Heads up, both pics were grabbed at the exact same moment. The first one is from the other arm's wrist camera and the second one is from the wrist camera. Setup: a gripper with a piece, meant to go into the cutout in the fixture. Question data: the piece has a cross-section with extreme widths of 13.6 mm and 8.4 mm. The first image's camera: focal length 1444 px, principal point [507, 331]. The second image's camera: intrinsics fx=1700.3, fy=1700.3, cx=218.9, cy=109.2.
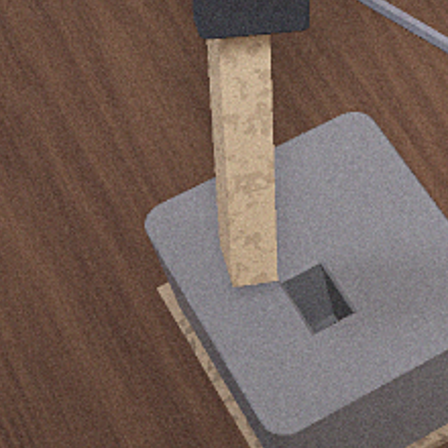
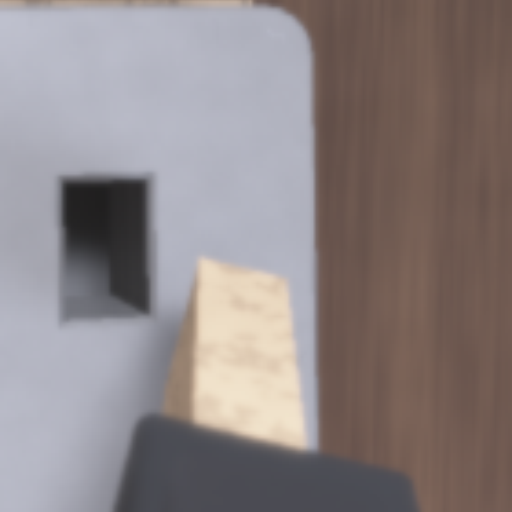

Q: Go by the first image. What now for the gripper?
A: Tilt the piece's tail end 12.2° left and 15.9° closer to the camera, pivoting on its tip. Roll it 13.5° counterclockwise, as seen from its tail end. Move the piece 1.06 cm right and 0.52 cm closer to the camera. Then push it straight in.

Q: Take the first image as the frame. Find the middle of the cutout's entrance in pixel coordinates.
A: [316, 295]

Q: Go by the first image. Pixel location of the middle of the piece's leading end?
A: [248, 262]

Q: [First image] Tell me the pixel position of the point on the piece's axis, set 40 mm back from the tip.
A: [239, 79]

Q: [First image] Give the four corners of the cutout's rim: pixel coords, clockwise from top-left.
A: [281, 281], [319, 261], [353, 310], [313, 331]

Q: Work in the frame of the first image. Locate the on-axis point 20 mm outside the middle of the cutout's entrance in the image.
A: [300, 237]

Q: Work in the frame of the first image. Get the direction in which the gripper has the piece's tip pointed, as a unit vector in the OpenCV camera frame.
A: [-0.08, 0.76, 0.64]

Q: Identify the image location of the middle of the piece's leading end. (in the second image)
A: [225, 333]

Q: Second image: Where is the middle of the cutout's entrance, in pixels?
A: [107, 250]

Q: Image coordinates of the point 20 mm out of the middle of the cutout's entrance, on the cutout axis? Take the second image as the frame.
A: [154, 270]

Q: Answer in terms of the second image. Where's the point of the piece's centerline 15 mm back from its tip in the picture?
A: [225, 395]

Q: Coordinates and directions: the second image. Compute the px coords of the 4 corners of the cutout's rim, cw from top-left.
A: [63, 181], [148, 179], [151, 317], [65, 322]

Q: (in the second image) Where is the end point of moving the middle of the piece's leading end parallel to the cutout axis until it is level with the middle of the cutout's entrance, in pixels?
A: [197, 320]

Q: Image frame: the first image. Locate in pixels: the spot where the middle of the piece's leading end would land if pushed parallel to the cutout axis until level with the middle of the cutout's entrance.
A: [258, 290]

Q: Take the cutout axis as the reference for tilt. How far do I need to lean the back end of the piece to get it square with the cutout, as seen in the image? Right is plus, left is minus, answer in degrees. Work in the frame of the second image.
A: 15.2°

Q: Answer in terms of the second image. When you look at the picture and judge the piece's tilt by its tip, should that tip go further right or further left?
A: The tip should go further left.
